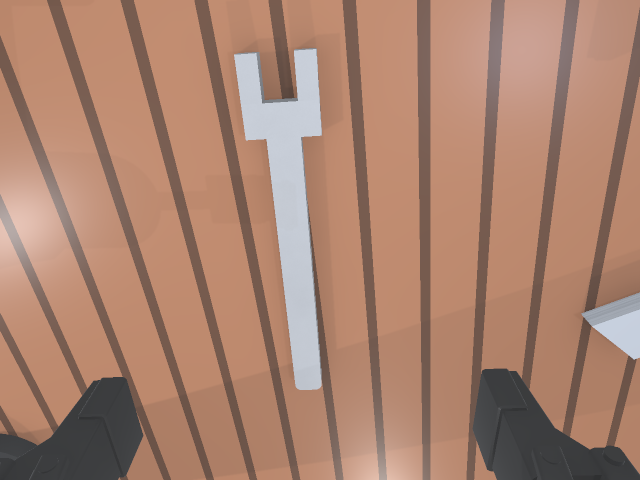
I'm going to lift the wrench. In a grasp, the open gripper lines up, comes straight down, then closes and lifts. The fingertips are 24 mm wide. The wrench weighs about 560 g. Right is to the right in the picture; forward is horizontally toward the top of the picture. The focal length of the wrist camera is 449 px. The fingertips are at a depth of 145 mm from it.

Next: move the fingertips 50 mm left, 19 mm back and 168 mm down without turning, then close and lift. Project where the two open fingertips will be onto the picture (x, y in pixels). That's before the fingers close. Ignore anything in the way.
[161, 235] and [322, 230]

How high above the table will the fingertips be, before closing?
5 mm

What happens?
It's held firmly, and lifts cleanly.

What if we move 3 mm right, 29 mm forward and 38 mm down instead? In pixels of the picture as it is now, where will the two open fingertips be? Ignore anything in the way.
[167, 272] and [465, 264]

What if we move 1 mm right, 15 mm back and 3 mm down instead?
[150, 432] and [471, 426]

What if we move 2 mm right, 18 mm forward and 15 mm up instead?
[109, 402] and [508, 394]

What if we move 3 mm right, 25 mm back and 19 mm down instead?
[174, 417] and [459, 411]

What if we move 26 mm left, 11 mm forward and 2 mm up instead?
[44, 384] and [398, 376]

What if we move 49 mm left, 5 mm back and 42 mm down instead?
[59, 337] and [324, 331]

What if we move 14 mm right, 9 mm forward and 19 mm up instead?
[153, 435] and [552, 427]
